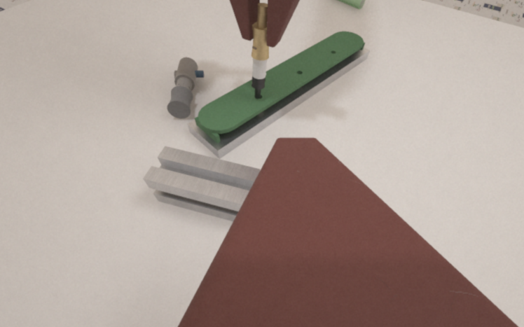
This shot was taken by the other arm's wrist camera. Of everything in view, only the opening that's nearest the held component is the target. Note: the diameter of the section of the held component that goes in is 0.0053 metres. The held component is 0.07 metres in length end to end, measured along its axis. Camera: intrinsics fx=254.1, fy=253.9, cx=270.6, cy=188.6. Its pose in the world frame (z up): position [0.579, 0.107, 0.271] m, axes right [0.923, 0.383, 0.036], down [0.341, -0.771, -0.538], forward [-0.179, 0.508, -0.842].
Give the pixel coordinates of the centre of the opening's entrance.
x=259, y=96
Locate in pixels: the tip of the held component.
x=257, y=97
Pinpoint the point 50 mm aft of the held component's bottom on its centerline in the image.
x=261, y=36
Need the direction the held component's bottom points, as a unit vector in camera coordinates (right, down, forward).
[-0.10, 0.60, 0.79]
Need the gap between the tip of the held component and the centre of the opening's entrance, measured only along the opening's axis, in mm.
1.9 mm
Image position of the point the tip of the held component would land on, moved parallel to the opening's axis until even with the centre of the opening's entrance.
x=257, y=99
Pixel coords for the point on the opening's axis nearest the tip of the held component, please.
x=259, y=94
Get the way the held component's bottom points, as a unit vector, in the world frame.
[-0.03, -0.10, -0.99]
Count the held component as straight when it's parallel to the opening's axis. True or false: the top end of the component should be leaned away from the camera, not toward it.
False
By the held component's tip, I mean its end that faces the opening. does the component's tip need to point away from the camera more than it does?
yes
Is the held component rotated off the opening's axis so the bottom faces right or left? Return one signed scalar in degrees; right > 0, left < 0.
-4
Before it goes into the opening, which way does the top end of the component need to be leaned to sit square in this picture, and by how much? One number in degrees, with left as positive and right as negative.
4°
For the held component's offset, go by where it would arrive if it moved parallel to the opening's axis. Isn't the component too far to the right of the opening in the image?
No
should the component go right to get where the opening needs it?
yes
